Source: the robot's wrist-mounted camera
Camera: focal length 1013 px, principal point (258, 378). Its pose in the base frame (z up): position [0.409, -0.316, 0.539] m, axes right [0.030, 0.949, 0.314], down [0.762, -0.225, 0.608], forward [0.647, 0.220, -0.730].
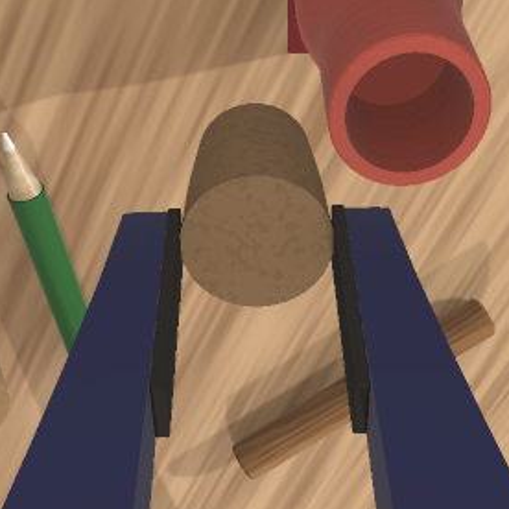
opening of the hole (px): (409, 114)
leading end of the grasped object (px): (254, 155)
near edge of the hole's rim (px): (403, 53)
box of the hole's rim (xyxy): [345, 52, 474, 172]
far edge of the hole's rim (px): (415, 171)
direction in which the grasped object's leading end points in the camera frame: [-0.02, -0.65, 0.76]
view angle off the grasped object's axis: 28°
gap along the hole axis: 8 mm
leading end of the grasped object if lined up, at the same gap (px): (415, 136)
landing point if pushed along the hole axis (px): (253, 133)

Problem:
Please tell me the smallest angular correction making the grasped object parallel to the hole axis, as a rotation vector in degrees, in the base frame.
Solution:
[0, 0, 0]

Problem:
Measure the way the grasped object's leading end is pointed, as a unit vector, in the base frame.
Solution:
[0.00, 0.30, -0.95]

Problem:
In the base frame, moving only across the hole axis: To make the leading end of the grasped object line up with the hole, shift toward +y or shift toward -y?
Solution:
+y

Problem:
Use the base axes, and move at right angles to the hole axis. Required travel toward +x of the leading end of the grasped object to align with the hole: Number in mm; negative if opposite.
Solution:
-3
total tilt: 0°
